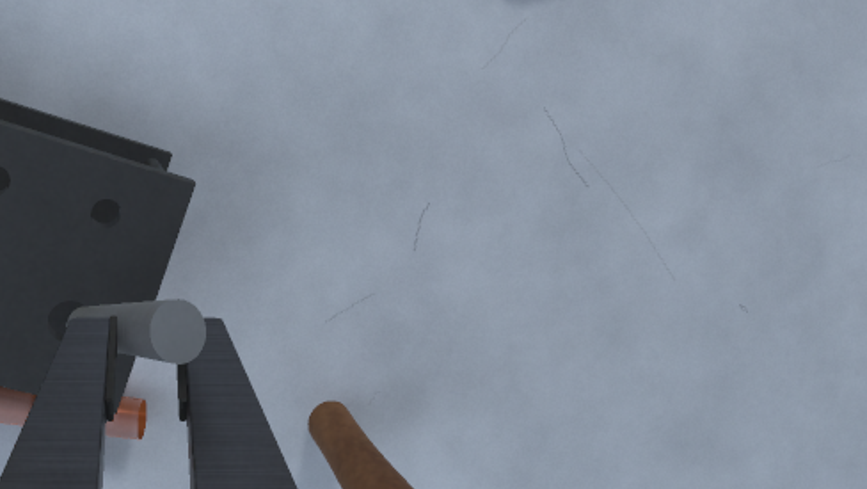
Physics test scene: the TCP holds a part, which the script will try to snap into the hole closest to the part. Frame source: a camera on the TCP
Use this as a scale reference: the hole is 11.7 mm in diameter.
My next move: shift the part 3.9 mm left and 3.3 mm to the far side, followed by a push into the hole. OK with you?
No. Swing the part's tail end 10 degrees left and 25 degrees to the far side, pivoting on its tip. Then make that move, and guide it straight in.
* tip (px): [84, 325]
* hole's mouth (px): [68, 321]
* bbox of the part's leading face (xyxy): [66, 306, 101, 345]
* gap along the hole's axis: 9.8 mm
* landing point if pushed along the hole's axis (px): [82, 307]
